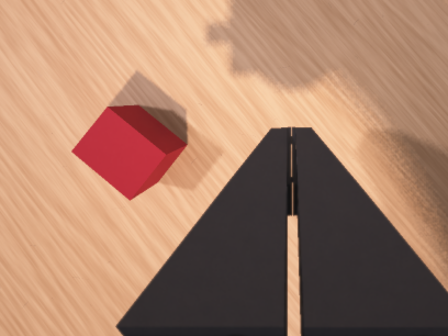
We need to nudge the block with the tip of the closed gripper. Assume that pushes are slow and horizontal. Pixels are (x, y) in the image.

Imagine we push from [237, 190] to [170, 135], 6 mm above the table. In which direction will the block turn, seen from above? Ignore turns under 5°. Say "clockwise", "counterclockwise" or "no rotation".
counterclockwise
